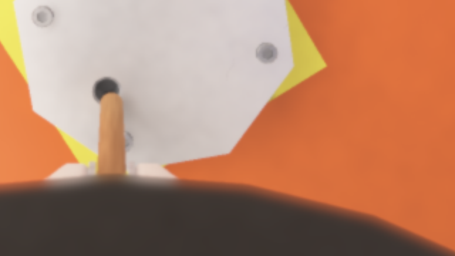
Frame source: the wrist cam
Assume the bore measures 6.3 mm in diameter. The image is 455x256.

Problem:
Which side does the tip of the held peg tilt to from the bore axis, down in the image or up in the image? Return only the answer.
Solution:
Up

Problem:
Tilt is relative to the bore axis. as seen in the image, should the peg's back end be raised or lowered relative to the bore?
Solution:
it should be raised.

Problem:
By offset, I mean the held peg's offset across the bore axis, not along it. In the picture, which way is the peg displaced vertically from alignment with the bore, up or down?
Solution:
Down

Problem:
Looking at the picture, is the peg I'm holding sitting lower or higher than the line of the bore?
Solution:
lower
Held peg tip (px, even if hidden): (111, 103)
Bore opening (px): (107, 91)
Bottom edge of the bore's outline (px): (107, 103)
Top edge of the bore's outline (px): (107, 79)
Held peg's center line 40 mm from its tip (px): (111, 170)
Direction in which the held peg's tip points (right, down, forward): [-0.02, -0.21, 0.98]

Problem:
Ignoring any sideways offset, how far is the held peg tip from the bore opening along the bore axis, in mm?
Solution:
Can't tell exactly when looking along the axis: probably 0 to 11 mm. A side view would help.
